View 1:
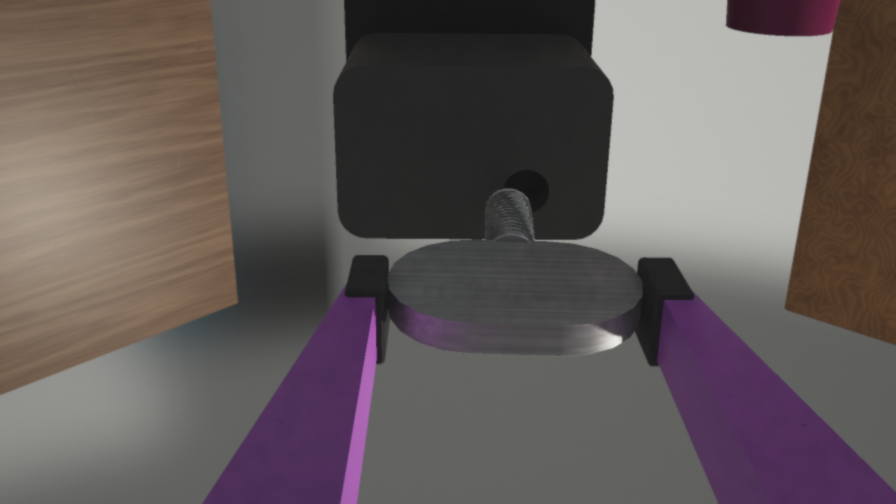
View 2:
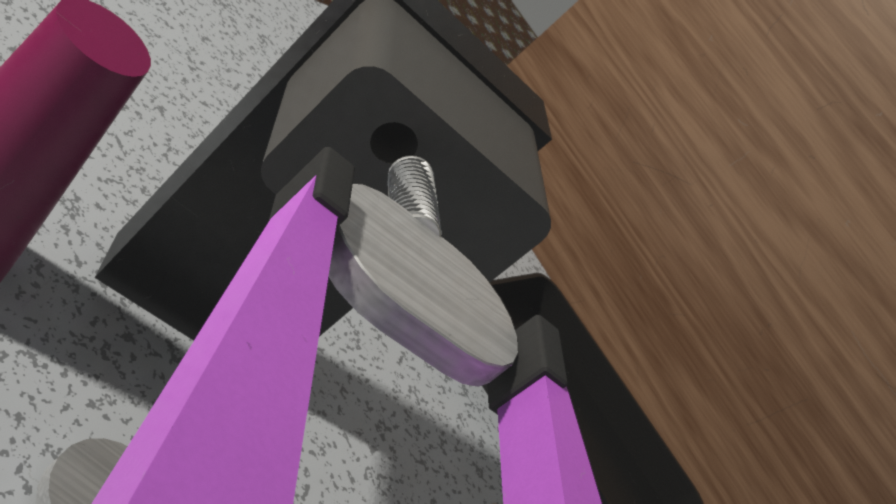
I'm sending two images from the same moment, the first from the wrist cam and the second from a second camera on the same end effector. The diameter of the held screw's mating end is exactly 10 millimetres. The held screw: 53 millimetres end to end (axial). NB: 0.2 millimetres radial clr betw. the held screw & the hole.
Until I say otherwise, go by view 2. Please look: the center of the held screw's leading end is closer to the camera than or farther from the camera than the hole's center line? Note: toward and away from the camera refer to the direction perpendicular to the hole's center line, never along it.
Farther
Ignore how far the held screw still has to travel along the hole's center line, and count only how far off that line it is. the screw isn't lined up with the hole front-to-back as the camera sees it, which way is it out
back, away from the camera
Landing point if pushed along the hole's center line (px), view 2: (411, 154)
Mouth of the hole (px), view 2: (394, 143)
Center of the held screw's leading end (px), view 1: (507, 208)
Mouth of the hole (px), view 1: (526, 192)
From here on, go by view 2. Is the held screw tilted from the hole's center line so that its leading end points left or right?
Left
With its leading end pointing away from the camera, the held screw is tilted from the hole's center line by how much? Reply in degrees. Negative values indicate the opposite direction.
0.9
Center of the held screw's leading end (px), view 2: (410, 175)
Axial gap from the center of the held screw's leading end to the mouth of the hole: 9 mm
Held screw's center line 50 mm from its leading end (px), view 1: (516, 329)
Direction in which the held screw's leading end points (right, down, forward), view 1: [0.04, -0.44, 0.90]
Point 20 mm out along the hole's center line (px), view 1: (534, 224)
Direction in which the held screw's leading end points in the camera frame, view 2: [-0.07, -0.57, 0.82]
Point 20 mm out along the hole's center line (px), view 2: (390, 192)
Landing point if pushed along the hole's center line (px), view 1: (505, 194)
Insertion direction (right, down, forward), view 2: [-0.01, -0.58, 0.82]
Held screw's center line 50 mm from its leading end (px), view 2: (423, 328)
